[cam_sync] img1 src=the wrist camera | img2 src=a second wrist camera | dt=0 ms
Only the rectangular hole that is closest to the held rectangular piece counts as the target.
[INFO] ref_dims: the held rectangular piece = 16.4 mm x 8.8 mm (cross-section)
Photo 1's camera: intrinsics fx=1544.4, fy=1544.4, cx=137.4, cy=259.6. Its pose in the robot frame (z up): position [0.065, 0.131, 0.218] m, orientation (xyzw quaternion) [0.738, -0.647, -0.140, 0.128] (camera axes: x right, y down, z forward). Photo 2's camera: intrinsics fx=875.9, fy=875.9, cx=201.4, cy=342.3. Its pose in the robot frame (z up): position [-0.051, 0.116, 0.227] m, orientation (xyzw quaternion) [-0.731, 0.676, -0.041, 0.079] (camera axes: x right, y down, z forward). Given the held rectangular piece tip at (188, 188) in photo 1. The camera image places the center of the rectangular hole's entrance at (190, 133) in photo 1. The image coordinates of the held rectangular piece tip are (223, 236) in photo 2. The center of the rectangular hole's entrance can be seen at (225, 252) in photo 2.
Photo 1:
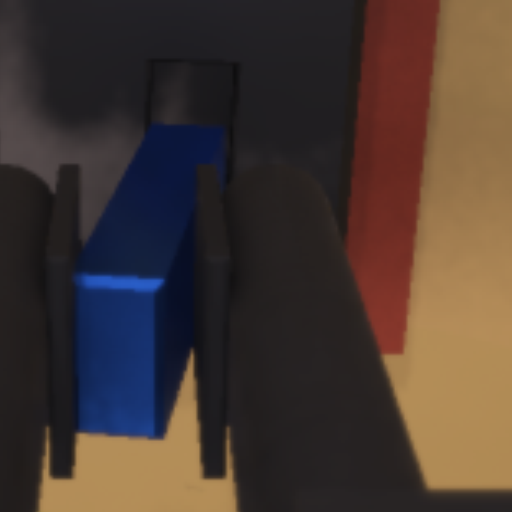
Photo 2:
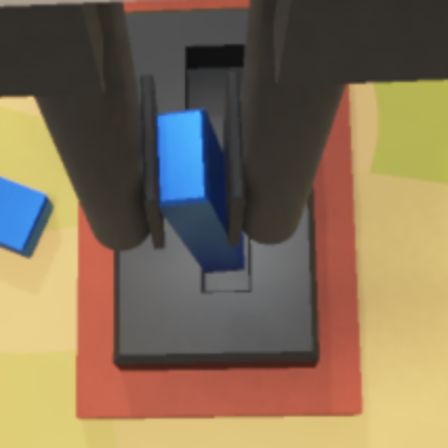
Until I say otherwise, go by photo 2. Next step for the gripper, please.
Swing the held rectangular piece's tail end 7° to the right, pivoting on its tip. Move the held rectangular piece 1 mm further from the camera. Then push it straight in.
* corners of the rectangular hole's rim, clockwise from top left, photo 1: (150, 62), (236, 66), (229, 202), (146, 199)
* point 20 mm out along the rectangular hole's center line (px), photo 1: (188, 183)
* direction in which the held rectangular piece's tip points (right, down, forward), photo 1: [0.17, -0.37, 0.91]
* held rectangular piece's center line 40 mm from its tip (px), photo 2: (190, 173)
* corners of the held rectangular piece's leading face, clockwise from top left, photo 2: (206, 205), (238, 202), (241, 267), (209, 270)
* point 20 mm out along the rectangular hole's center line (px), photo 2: (223, 227)
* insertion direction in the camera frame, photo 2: [0.05, 0.17, 0.98]
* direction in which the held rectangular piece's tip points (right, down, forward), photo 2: [0.17, 0.16, 0.97]
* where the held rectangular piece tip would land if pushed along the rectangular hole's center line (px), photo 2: (225, 258)
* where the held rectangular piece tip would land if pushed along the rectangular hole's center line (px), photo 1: (189, 143)
